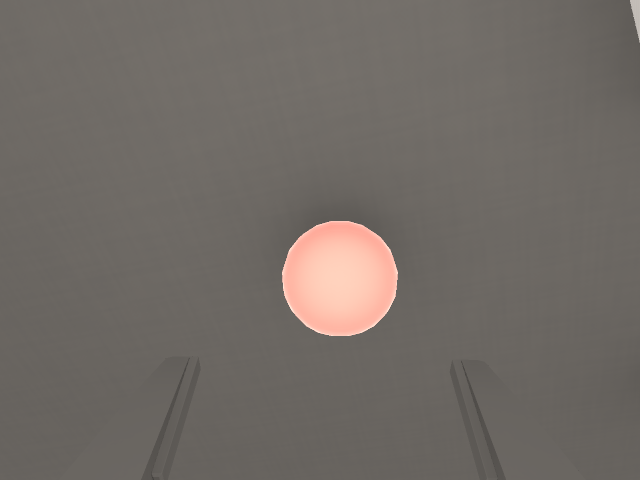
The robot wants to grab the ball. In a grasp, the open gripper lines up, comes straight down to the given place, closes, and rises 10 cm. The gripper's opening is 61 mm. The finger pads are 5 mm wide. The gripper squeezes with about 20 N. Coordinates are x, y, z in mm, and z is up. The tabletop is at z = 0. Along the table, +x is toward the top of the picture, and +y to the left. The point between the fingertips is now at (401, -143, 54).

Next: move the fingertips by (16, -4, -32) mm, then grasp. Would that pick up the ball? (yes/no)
no

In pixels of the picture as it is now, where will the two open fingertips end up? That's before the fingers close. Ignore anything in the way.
(233, 238) and (449, 240)

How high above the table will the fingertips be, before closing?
22 mm

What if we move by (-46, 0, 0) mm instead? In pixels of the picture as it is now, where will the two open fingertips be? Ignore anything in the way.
(220, 475) and (428, 478)

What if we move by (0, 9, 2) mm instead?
(161, 368) and (415, 371)

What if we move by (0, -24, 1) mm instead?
(299, 365) and (552, 368)

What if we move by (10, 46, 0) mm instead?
(0, 329) and (259, 332)

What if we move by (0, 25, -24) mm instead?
(131, 299) and (343, 301)
